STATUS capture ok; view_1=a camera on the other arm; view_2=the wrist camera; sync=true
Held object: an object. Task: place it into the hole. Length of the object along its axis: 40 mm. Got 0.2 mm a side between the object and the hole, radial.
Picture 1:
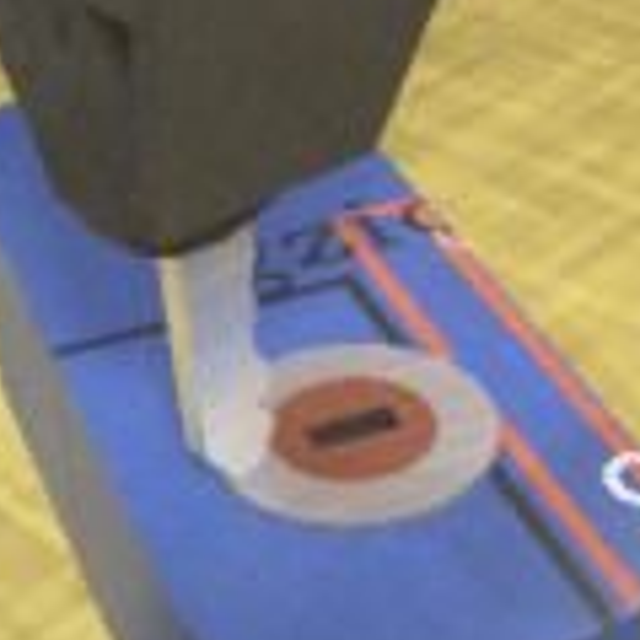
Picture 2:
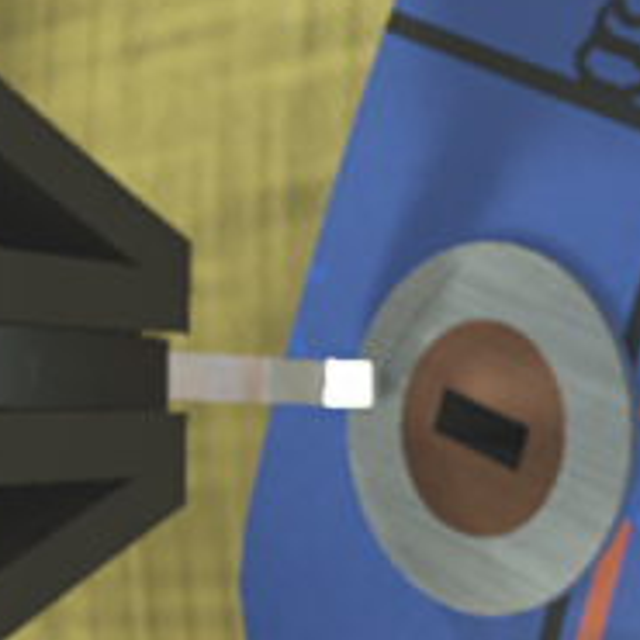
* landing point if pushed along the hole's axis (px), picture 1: [237, 466]
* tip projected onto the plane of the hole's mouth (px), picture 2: [369, 385]
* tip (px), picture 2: [366, 385]
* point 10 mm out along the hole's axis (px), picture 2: [372, 429]
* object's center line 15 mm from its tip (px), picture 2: [187, 376]
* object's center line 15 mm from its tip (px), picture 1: [214, 292]
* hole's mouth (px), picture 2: [480, 428]
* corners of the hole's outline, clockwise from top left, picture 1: [302, 429], [388, 405], [403, 426], [316, 451]
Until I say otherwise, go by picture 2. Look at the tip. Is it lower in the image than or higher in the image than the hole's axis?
higher
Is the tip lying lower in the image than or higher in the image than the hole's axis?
higher
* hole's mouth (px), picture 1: [352, 428]
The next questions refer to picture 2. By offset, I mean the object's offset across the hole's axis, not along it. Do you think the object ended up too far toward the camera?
No
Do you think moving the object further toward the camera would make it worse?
No
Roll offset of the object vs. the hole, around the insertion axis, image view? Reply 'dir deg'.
ccw 19
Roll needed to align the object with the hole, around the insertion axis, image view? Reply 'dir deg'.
cw 19
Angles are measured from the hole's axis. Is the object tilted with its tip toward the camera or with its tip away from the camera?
It's tilted 2° with its tip toward the camera.
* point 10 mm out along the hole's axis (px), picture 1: [347, 314]
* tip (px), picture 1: [237, 464]
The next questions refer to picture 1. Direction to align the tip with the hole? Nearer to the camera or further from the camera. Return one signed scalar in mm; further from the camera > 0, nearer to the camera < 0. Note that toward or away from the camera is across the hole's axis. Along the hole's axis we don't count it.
3.6
